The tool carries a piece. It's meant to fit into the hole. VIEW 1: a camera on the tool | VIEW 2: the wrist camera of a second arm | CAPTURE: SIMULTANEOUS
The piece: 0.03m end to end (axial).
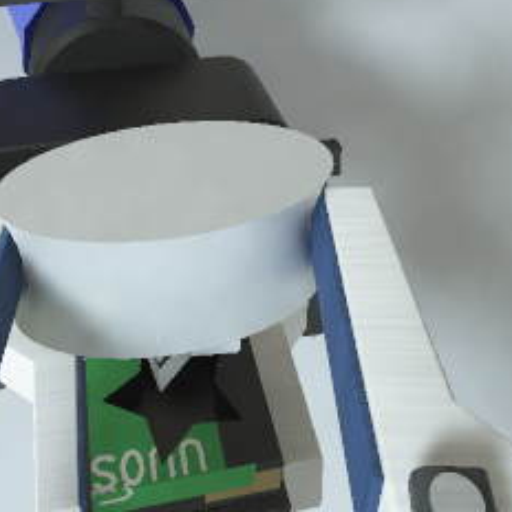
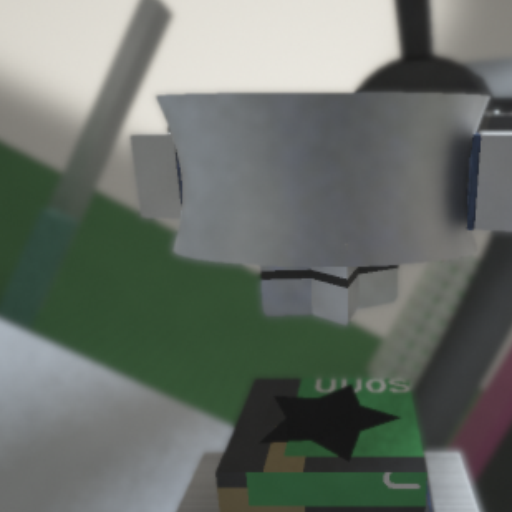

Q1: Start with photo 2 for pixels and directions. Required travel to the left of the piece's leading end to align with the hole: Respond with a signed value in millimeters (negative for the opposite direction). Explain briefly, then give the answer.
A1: Leading end at x=327, y=302, hole at x=327, y=417
Gap along the axis ≈ 19.3 mm
Pushed straight in, it lands at x=329, y=409
Its miss has a component of 2.5 px to the right
Scale that way ≈ 5.96 px/mm
Offset = 2.5 / 5.96 = 0.4 mm
Answer: +0.4

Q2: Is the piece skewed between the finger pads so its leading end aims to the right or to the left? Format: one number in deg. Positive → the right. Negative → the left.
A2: 0

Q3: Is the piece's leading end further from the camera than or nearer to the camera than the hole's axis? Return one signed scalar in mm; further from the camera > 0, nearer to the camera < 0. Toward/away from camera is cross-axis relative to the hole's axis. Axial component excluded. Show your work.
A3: Photo 2: leading end at x=327, y=302, hole at x=327, y=417
Photo 1: leading end at x=173, y=325, hole at x=174, y=387
Let g be the gap along the axis, d the offset away from photo 2's camera, and s the offset to the right in photo 2
s ≈ 0.4 mm
In photo 2 it looks 17.7 mm out along the axis: 0.85 g + 0.52 d = 17.7
In photo 1 it looks 8.4 mm out along the axis: 0.54 g - 0.82 d - 0.16 s = 8.4
Solving: g = 19.3 mm, d = 2.4 mm
Answer: +2.4

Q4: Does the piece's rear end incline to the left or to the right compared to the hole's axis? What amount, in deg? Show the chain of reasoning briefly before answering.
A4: Leading end at x=327, y=302
30 mm back along its center line: x=323, y=99
If it were straight, that would be at x=323, y=99
The difference has a component of 0.3 px to the right
At about 7.17 px/mm, that's 0.3 / 7.17 = 0.0 mm
Its rear end leans asin(0.0 / 30) = 0° that way
Answer: 0°
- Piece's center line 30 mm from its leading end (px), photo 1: x=168, y=177
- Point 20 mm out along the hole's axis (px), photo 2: x=324, y=303
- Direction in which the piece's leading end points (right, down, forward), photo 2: [0.00, 0.95, 0.32]
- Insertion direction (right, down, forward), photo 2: [0.00, 0.95, 0.32]
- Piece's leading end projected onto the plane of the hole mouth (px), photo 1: x=175, y=402
